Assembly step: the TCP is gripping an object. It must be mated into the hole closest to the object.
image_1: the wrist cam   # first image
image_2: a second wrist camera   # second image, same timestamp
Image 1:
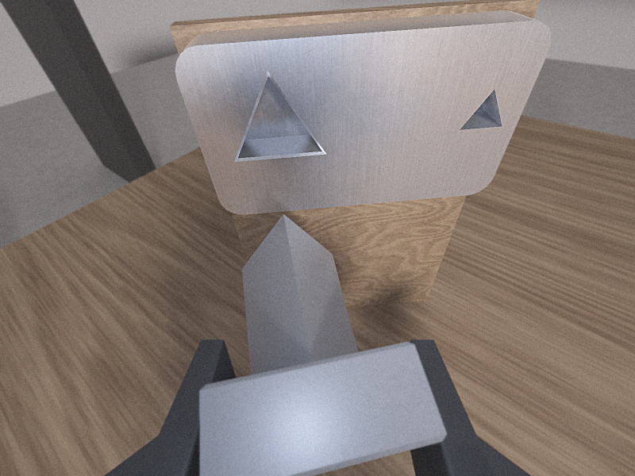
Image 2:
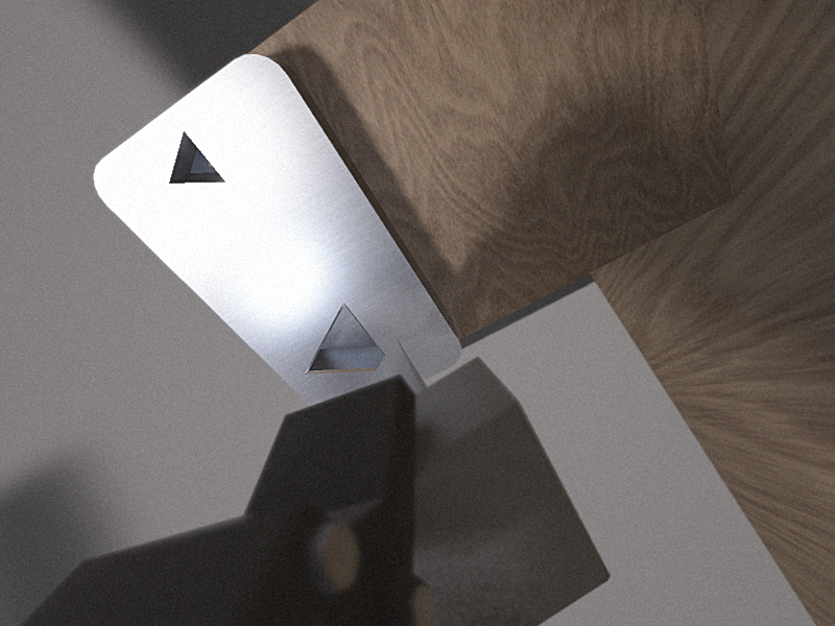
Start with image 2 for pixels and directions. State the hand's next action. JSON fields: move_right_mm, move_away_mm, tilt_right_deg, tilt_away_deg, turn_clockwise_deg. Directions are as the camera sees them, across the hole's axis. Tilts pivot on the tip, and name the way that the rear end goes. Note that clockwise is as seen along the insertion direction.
{"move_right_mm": -17.0, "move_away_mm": 13.3, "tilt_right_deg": -7, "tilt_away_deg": 13, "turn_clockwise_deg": -3}
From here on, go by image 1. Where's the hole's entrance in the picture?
x=276, y=132
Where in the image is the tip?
x=286, y=247
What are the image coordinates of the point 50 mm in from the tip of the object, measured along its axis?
x=315, y=408
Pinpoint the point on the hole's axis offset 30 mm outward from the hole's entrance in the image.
x=275, y=175
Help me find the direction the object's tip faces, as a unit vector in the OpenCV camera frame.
[-0.20, -0.83, 0.52]
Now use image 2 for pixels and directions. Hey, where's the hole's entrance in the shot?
x=348, y=350
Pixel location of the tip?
x=395, y=396
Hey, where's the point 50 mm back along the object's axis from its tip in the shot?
x=438, y=523
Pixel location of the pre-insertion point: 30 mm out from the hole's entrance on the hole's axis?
x=343, y=400
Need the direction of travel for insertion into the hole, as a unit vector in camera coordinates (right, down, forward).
[-0.08, -0.50, 0.86]
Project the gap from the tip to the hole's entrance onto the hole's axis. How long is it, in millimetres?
42.9 mm
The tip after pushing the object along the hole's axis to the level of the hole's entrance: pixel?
x=391, y=324
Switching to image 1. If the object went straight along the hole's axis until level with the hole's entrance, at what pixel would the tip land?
x=286, y=178
